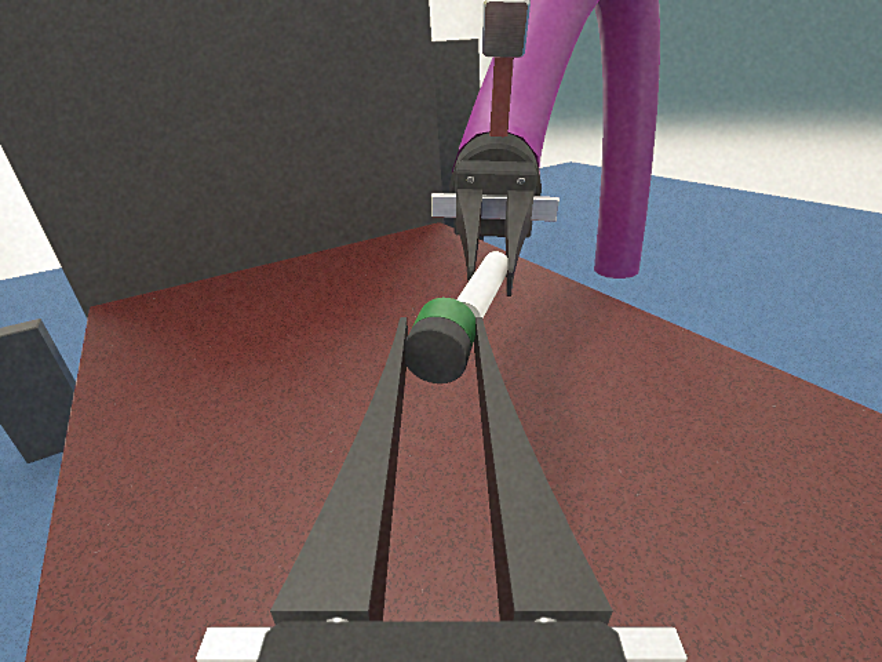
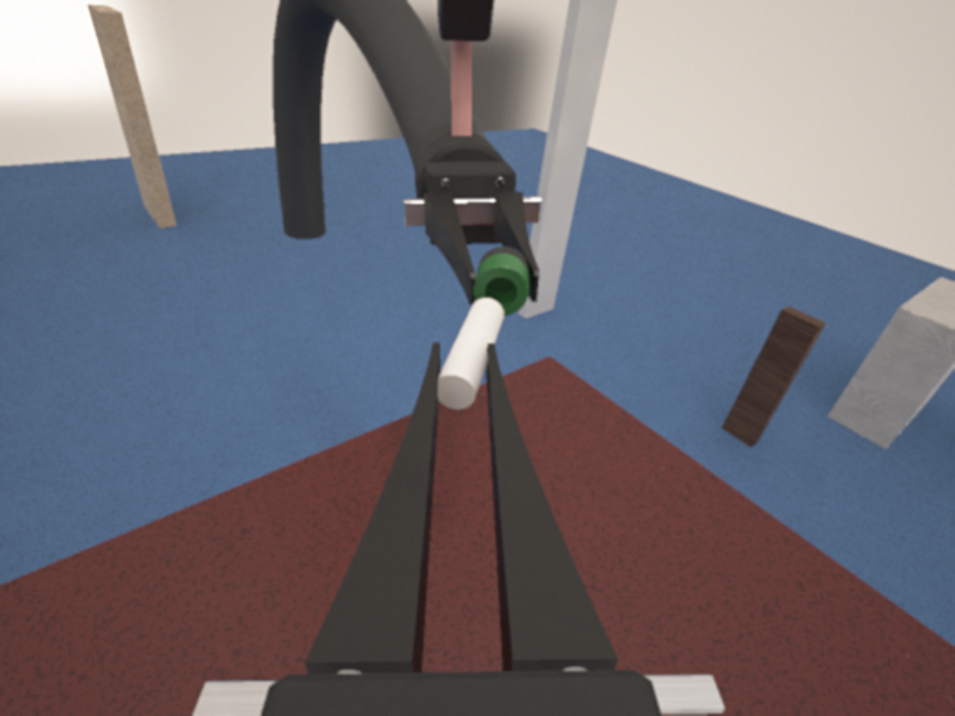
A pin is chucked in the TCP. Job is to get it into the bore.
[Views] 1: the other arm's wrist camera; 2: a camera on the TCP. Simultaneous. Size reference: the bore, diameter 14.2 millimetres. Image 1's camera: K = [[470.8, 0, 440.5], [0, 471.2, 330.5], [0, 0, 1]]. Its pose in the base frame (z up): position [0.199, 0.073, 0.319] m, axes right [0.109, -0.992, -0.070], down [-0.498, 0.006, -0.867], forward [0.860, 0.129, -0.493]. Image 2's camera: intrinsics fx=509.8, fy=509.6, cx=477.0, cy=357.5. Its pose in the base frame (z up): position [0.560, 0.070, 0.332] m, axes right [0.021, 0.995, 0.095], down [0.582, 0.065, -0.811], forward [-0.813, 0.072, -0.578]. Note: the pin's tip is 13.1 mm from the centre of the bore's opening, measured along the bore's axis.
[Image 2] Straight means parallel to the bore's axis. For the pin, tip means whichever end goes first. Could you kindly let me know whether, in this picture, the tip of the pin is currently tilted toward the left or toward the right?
The tip is tilted toward the right.
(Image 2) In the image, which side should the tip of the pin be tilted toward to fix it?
Left
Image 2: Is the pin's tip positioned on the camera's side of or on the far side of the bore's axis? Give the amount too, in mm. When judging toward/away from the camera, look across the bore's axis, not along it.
far side, 4.2 mm
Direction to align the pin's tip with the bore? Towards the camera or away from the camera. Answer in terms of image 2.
towards
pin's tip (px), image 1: [465, 316]
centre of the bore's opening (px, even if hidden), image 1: [447, 323]
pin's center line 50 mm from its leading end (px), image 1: [493, 269]
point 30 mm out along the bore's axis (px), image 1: [461, 289]
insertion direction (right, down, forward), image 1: [-0.22, 0.53, -0.82]
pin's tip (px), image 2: [487, 313]
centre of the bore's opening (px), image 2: [501, 292]
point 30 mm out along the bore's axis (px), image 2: [497, 325]
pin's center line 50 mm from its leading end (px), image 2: [459, 380]
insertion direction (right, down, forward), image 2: [0.09, -0.54, 0.84]
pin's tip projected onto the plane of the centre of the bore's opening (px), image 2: [489, 299]
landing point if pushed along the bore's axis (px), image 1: [459, 332]
